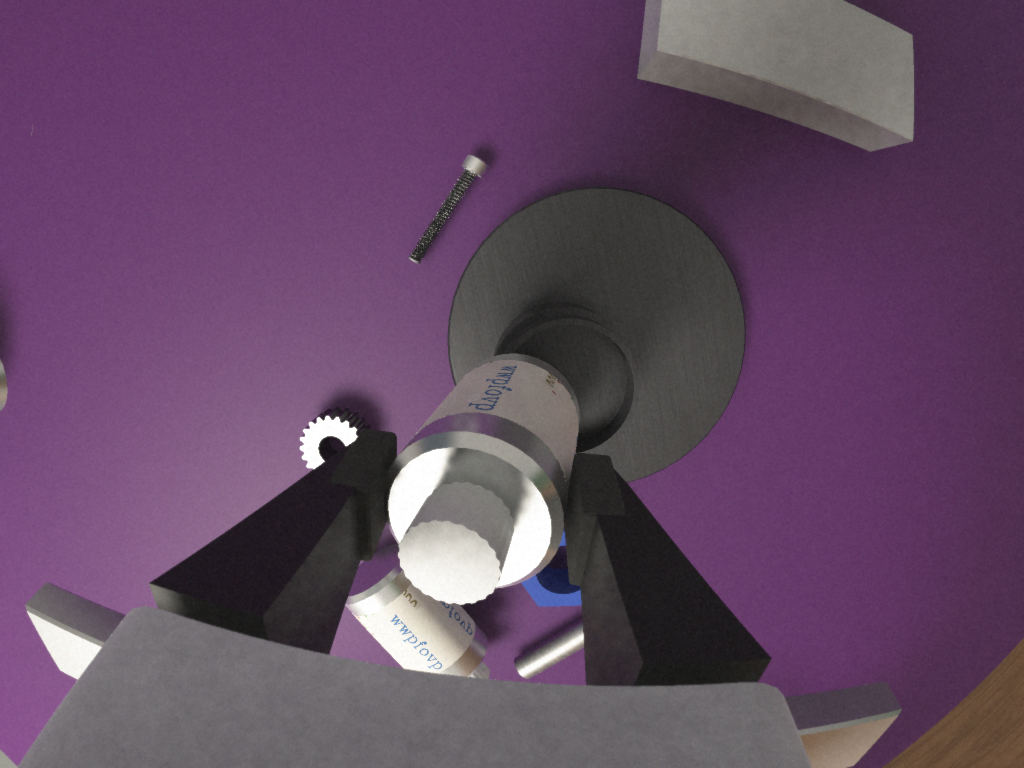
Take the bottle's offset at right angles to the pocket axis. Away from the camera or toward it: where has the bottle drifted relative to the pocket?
Away from it
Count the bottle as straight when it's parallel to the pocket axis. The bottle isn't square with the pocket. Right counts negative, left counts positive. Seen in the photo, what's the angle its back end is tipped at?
11°
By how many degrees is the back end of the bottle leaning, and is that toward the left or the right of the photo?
11°, toward the left.
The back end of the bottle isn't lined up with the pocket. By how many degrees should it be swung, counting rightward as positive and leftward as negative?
+11°
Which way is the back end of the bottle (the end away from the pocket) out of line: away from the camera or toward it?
Away from the camera
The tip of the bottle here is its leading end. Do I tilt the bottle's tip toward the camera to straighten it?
No.
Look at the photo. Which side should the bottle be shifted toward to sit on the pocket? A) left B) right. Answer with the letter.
B
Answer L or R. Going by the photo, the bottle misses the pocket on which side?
L
